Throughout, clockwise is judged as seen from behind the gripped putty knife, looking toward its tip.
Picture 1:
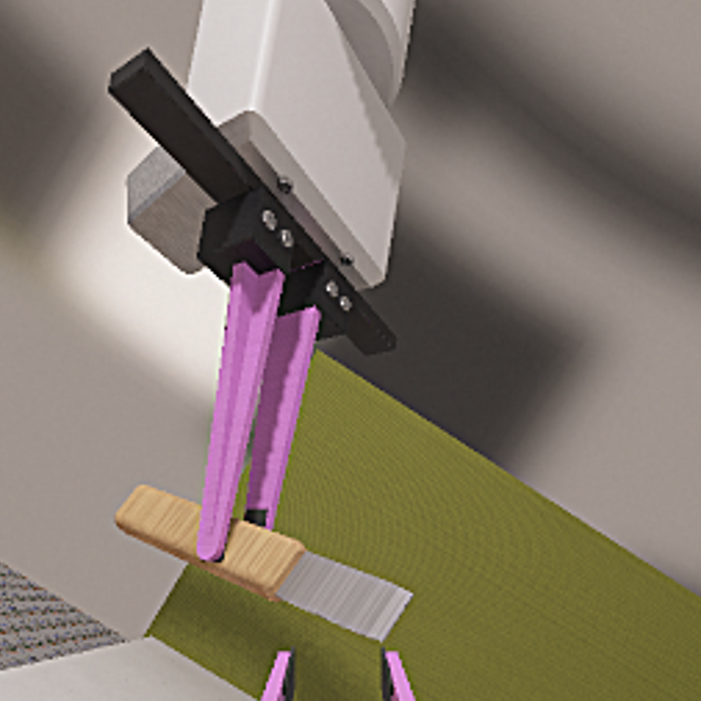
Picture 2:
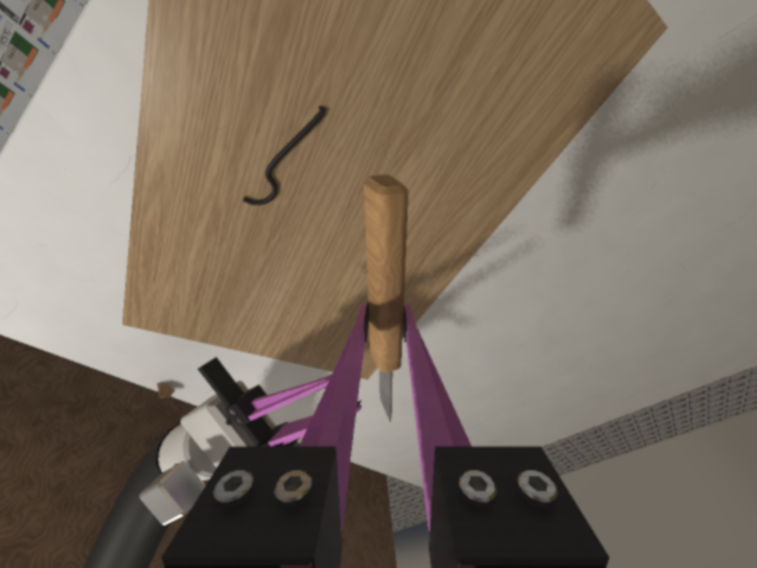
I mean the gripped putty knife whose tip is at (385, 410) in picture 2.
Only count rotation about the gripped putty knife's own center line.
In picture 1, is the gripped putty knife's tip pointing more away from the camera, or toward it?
toward
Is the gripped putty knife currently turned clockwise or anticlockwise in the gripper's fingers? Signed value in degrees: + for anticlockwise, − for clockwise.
20.4
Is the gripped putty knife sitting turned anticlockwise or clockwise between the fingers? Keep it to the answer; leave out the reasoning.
anticlockwise
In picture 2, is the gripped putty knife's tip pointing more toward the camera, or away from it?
away
